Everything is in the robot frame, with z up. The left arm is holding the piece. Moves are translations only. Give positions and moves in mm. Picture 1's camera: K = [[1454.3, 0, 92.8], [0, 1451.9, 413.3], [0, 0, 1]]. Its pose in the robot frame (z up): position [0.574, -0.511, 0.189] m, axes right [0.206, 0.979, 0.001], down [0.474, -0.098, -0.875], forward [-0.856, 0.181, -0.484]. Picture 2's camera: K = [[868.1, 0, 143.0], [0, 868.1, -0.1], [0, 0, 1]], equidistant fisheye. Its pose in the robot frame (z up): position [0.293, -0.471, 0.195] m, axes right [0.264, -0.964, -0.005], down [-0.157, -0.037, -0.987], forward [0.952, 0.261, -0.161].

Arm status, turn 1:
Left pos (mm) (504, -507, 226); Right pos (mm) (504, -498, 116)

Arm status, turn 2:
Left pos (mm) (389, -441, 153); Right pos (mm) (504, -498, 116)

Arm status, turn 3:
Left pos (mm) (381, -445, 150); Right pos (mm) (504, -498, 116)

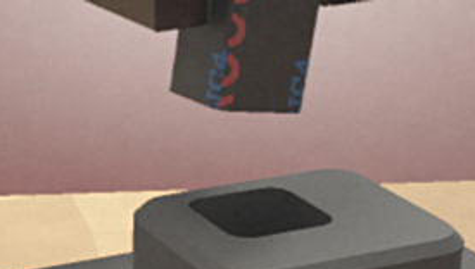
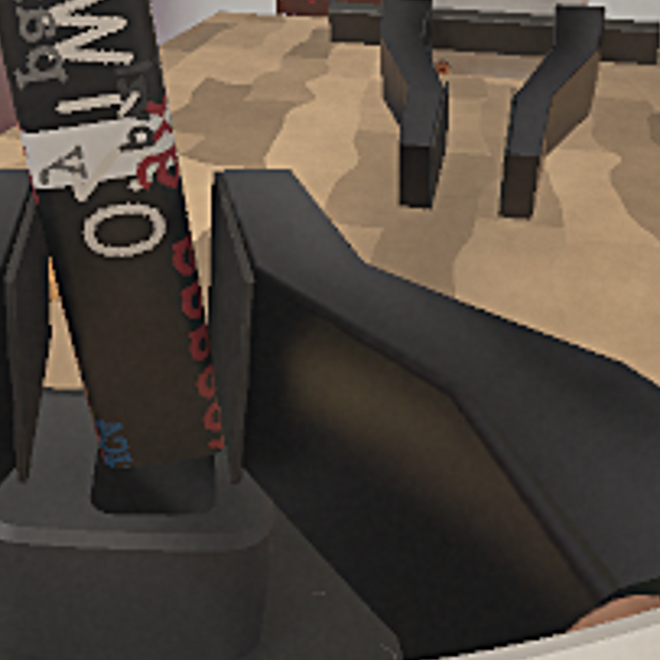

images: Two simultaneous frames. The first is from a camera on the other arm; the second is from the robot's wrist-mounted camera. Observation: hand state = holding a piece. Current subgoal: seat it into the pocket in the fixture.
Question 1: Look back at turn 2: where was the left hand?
(389, -441, 153)
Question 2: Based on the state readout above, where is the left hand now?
(381, -445, 150)
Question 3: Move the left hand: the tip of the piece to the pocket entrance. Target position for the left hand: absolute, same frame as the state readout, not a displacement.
(387, -442, 136)
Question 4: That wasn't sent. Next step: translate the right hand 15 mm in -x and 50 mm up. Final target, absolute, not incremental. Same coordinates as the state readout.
(489, -498, 166)
